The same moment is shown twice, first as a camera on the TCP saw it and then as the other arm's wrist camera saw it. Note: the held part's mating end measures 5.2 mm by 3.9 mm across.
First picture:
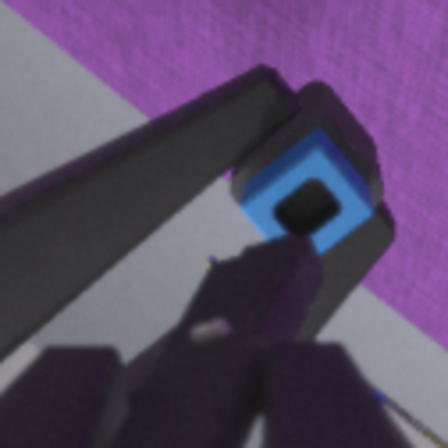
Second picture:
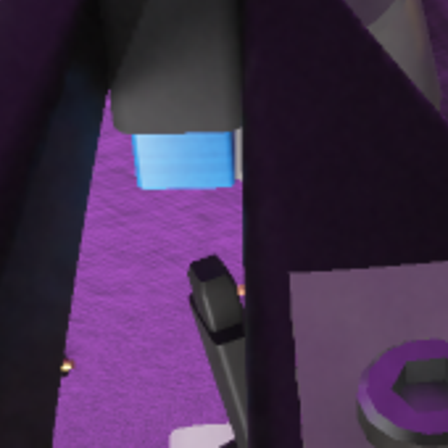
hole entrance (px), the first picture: (306, 210)
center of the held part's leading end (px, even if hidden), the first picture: (275, 256)
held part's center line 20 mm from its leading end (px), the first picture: (240, 322)
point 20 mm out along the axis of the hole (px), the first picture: (307, 281)
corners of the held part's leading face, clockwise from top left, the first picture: (249, 247), (290, 234), (300, 264), (260, 277)
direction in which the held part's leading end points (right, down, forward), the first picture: [0.02, -0.21, 0.98]
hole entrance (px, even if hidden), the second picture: (189, 161)
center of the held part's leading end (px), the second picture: (208, 268)
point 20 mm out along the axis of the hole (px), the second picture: (205, 318)
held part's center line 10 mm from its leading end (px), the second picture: (229, 343)
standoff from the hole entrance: 10.9 mm
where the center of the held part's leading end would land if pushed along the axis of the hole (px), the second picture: (199, 177)
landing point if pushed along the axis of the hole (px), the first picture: (277, 219)
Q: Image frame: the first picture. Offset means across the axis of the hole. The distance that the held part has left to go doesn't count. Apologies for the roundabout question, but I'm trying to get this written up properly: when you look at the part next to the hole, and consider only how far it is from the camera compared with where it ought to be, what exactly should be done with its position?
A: Move it closer to the camera
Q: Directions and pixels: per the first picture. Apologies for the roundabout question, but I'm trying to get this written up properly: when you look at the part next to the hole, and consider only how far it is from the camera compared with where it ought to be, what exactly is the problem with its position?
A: It's too far from the camera
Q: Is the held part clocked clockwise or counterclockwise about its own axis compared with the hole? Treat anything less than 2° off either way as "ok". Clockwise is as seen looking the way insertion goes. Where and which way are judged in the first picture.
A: clockwise
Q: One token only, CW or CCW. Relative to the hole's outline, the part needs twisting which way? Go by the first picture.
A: CCW
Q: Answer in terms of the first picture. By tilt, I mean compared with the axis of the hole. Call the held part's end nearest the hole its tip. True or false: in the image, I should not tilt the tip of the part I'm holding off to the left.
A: False
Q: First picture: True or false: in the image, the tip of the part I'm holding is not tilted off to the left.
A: True
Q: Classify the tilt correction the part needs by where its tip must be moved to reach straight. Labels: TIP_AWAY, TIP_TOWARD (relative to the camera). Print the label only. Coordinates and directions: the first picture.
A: TIP_TOWARD
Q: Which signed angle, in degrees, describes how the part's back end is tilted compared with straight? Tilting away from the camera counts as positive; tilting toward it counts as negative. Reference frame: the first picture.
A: -5°
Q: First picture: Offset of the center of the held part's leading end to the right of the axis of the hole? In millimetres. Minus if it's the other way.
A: -2.9
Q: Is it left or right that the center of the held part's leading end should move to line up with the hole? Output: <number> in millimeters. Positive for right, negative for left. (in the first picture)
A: +2.9
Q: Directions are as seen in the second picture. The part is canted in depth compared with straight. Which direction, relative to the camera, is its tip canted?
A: Away from the camera
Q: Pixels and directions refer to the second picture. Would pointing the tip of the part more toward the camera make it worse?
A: No
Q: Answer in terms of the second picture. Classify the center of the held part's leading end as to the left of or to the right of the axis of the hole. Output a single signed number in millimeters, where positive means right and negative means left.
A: +0.8
